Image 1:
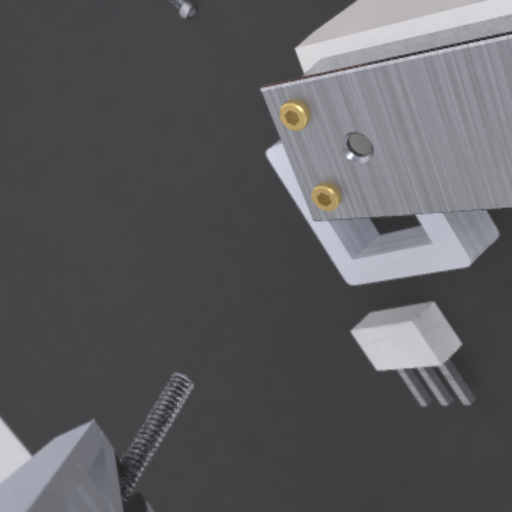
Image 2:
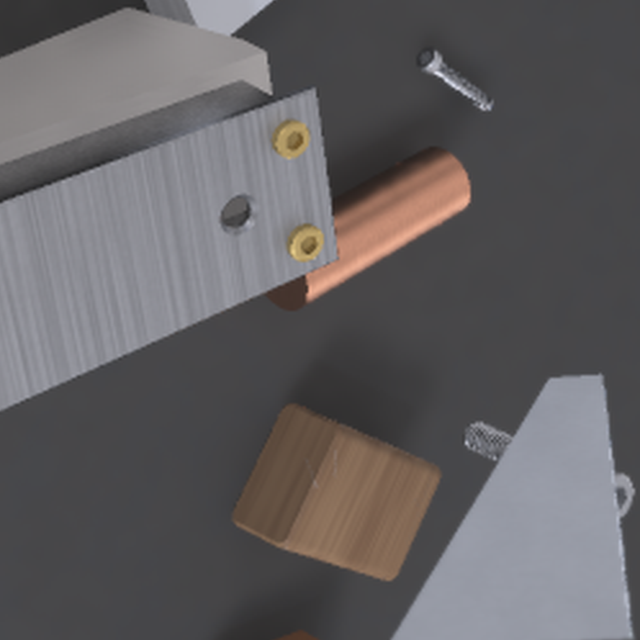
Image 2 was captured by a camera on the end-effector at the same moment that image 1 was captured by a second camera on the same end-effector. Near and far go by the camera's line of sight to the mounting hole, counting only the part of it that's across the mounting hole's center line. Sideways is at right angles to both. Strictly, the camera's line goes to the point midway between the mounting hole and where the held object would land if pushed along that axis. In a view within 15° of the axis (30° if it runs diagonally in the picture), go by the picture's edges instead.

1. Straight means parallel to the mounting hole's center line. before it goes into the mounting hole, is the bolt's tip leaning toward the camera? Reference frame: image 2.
no

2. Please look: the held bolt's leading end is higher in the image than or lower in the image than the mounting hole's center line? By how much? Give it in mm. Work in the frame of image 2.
6 mm lower

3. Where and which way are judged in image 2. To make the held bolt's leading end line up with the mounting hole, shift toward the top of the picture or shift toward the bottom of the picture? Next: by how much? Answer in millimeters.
6 mm up

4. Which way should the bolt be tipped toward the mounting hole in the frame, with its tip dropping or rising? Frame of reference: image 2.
rising

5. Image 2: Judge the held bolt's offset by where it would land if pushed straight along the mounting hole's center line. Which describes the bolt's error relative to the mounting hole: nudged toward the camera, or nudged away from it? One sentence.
It's nudged toward the camera.

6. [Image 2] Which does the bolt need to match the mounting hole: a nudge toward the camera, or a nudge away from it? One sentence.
It needs a nudge away from the camera.
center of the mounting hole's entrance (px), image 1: [357, 147]
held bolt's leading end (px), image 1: [183, 379]
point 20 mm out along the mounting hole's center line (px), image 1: [298, 212]
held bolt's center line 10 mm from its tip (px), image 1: [143, 446]
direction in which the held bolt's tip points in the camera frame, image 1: [0.50, -0.74, 0.45]
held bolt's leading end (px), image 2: [474, 435]
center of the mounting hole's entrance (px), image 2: [239, 214]
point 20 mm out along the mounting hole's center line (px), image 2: [321, 267]
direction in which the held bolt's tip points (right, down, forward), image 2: [-0.66, -0.08, 0.75]
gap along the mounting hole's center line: 60 mm
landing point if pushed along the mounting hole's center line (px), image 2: [192, 240]
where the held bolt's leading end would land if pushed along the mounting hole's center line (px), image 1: [394, 137]
